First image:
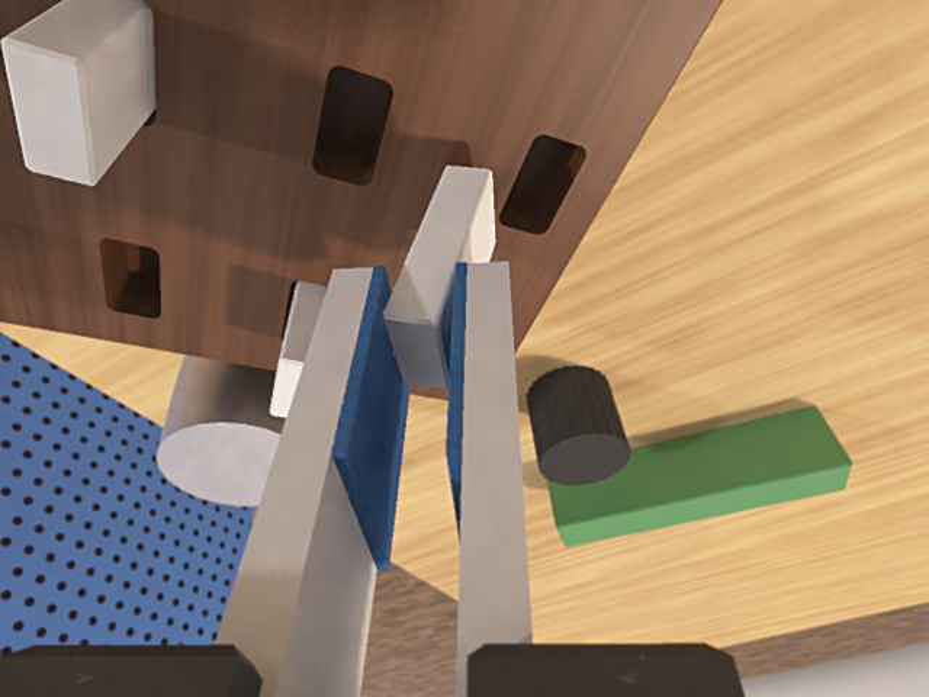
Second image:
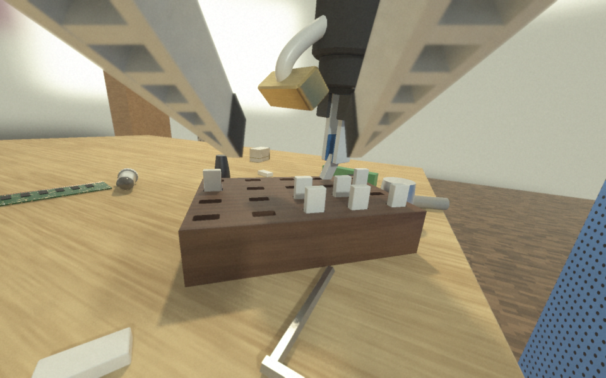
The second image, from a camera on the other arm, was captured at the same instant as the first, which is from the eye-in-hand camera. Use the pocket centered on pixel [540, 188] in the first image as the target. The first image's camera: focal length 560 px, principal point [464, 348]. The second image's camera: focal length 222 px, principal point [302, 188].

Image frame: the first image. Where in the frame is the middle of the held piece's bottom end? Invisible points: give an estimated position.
[472, 205]
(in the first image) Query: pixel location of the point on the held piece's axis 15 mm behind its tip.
[447, 273]
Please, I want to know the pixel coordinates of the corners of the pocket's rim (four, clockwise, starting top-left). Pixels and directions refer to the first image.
[536, 131], [590, 149], [544, 237], [495, 223]
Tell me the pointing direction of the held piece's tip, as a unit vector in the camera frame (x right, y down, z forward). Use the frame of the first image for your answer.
[0.24, -0.79, 0.56]
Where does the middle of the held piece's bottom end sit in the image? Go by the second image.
[325, 178]
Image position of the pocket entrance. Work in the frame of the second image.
[317, 178]
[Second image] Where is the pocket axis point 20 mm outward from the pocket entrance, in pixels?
[319, 162]
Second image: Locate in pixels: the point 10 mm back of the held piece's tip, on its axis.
[328, 170]
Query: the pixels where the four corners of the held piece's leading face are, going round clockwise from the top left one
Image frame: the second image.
[319, 176], [327, 177], [330, 179], [322, 179]
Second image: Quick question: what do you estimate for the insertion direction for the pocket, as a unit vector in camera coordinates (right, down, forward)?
[-0.06, 0.95, 0.30]
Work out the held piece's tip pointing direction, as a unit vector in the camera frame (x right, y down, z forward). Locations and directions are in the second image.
[-0.36, 0.83, 0.42]
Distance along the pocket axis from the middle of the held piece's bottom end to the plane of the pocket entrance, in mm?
3.1 mm
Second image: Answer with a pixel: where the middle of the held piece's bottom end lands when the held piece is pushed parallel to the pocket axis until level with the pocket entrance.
[324, 180]
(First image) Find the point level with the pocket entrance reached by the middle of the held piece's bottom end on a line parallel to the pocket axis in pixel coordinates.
[470, 195]
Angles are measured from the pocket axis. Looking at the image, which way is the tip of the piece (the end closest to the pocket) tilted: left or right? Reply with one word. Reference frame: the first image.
right
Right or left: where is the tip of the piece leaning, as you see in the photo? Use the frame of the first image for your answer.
right
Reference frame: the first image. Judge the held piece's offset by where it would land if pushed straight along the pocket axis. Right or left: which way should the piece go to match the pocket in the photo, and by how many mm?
Right, 11.1 mm
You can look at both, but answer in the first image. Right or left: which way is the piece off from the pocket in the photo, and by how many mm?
Left, 11.1 mm
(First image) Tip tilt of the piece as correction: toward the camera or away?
As correction, the tip should be tilted 5° away from the camera.
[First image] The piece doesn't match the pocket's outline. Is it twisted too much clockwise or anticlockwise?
anticlockwise
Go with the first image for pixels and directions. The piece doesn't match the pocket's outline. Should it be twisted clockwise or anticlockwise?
clockwise
